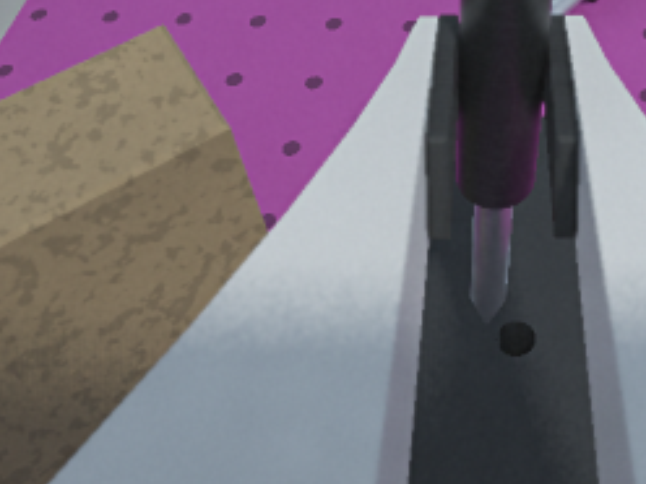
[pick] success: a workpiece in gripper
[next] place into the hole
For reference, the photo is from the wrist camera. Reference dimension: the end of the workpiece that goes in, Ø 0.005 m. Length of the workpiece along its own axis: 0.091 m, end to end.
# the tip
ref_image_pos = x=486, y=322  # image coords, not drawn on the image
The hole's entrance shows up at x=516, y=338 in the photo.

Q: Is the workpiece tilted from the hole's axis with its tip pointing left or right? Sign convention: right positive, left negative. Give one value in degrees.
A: -2
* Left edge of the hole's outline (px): x=496, y=338
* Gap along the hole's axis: 8 mm

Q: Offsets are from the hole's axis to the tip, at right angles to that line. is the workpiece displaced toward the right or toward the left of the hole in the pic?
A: toward the left
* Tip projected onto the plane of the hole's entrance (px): x=487, y=353

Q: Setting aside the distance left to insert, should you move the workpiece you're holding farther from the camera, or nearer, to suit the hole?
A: Farther

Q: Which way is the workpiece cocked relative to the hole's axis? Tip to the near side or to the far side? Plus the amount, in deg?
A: Far side, 2°

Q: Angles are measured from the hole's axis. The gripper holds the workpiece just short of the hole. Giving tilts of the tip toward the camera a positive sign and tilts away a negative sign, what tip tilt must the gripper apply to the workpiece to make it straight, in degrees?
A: +2°

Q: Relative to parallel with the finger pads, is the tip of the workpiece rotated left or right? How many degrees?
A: Left, 2°
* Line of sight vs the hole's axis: 31°
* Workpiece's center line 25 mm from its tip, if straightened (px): x=485, y=215
